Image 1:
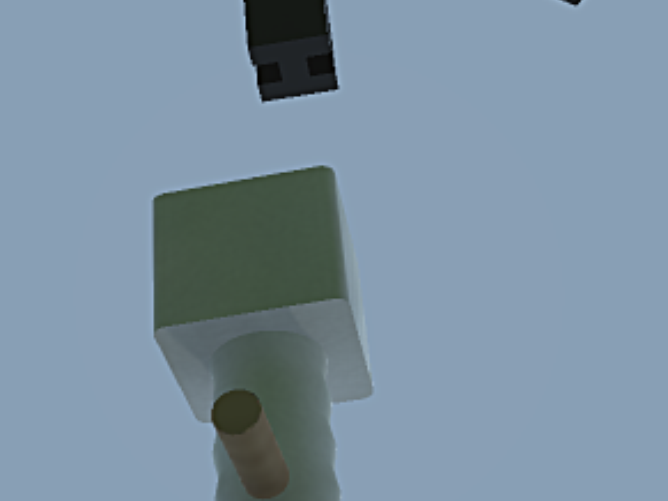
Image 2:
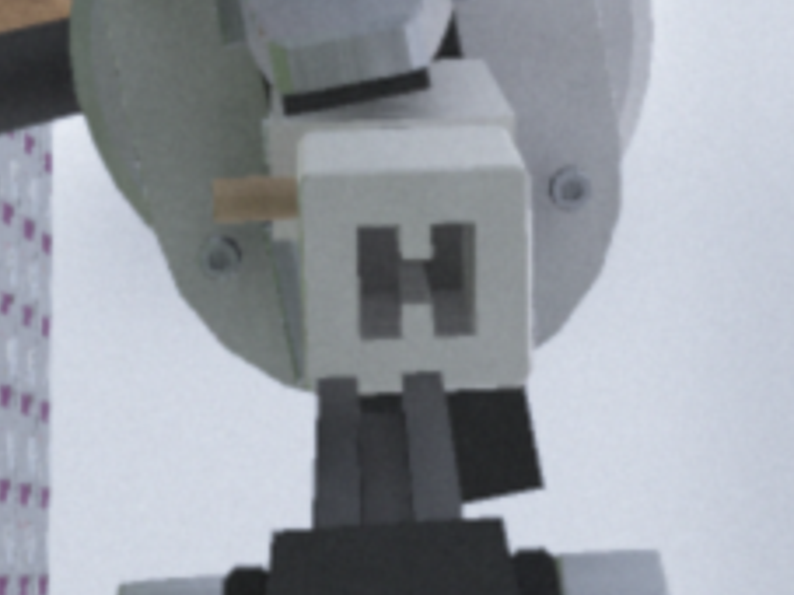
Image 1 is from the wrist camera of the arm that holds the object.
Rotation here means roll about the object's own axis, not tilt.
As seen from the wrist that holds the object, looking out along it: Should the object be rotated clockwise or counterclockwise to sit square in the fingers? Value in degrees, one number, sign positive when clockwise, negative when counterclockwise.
+10
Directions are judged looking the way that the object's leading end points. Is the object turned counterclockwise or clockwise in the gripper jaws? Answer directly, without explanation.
Counterclockwise
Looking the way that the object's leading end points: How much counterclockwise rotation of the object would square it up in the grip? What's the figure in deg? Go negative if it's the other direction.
-10
